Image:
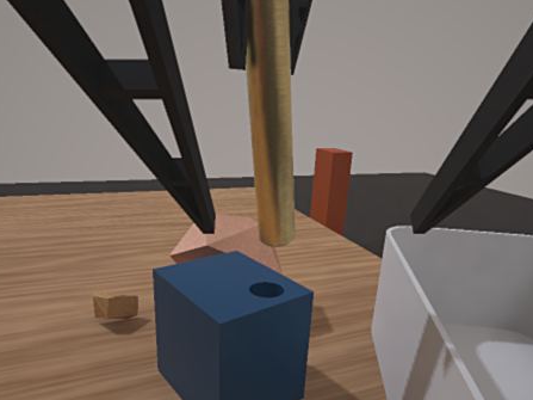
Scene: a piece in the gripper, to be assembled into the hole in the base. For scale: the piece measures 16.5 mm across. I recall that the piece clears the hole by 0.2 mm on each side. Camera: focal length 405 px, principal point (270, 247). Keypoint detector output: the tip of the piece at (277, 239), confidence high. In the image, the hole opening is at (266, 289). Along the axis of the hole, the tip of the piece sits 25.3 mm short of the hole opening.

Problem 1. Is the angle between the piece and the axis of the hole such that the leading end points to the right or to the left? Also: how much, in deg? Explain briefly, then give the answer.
Leading end at (277, 239)
50 mm back along its center line: (271, 127)
If it were straight, that would be at (283, 124)
The difference has a component of 12.4 px to the left
At about 2.49 px/mm, that's 12.4 / 2.49 = 5.0 mm
Its back end leans asin(5.0 / 50) = 6° that way, so its leading end points to the right
=> 6° right
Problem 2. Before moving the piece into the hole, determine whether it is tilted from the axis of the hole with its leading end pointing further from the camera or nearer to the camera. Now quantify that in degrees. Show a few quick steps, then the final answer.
If it were straight, the piece would be seen about 71° from end-on
It's seen about 62° from end-on
Its back end leans 71 - 62 = 9° nearer to the camera, so its leading end points further from the camera
=> 9° further
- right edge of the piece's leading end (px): (292, 238)
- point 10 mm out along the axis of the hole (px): (267, 270)
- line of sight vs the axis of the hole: 64°
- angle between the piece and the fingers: 10°
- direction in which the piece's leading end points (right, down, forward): [0.05, 0.87, 0.49]
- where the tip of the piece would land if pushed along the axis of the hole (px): (274, 289)
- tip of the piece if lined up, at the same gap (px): (269, 239)
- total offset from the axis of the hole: 3.5 mm
